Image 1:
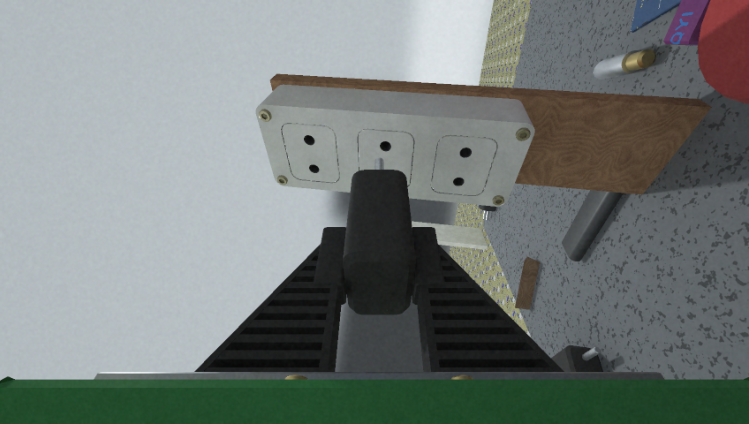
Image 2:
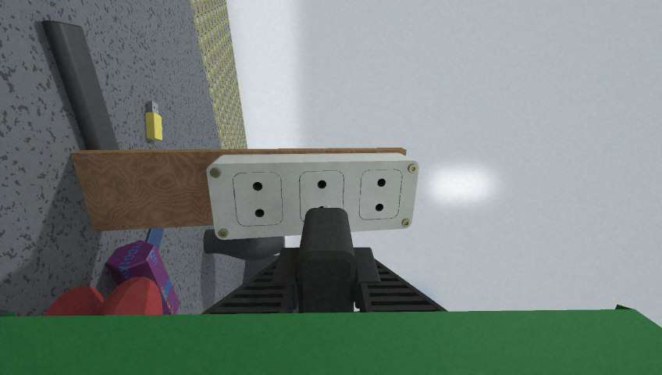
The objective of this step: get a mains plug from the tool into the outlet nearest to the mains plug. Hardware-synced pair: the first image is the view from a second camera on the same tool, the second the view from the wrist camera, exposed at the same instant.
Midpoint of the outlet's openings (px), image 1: (385, 161)
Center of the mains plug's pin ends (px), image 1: (379, 177)
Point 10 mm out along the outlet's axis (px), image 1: (382, 171)
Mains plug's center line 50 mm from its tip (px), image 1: (379, 260)
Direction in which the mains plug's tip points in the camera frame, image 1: [0.00, -0.69, 0.73]
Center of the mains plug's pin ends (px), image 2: (326, 222)
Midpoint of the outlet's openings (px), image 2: (321, 197)
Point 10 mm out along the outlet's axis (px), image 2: (323, 202)
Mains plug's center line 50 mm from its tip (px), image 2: (326, 273)
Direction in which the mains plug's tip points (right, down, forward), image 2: [-0.03, -0.33, 0.94]
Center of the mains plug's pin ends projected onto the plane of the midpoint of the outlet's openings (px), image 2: (321, 206)
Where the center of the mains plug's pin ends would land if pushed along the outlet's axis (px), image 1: (385, 150)
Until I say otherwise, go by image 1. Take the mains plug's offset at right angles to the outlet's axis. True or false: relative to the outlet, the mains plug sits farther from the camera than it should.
False
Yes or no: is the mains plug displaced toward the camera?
Yes
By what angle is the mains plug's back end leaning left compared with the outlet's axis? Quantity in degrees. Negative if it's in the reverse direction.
-8
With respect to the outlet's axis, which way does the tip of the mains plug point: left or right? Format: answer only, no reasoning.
Left
